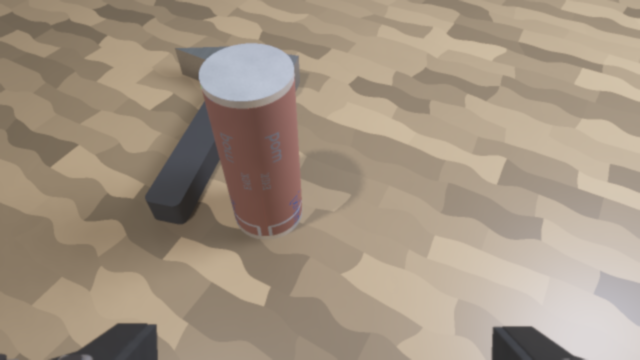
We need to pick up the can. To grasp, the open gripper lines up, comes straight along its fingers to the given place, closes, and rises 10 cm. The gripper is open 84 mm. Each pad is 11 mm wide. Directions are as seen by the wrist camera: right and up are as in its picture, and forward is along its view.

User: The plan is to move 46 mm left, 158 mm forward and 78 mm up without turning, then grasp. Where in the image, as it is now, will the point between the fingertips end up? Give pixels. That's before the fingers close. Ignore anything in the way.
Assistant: [246, 120]

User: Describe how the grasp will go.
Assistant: It's held firmly, and lifts cleanly.
